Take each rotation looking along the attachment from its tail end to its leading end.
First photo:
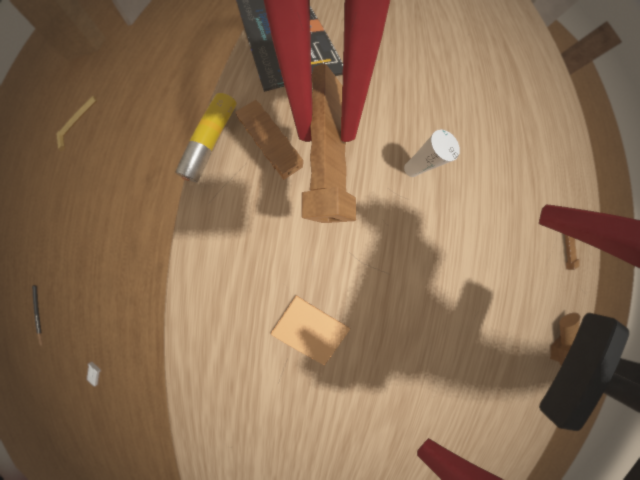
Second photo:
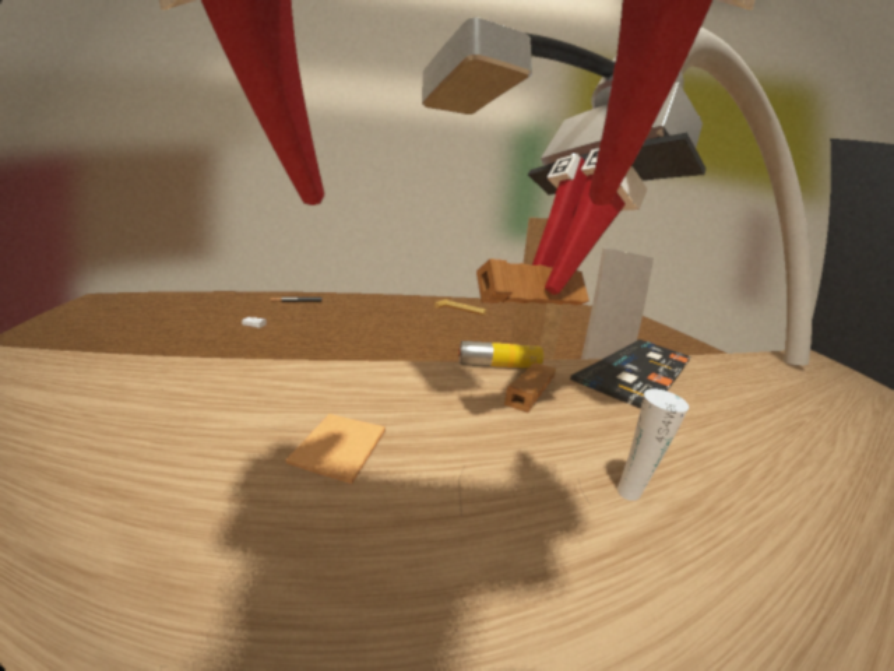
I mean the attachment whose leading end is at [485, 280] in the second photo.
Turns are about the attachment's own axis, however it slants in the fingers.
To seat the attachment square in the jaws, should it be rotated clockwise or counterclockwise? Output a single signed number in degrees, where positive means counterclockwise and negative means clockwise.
+27

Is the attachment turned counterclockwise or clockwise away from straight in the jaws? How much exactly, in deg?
clockwise, 27°
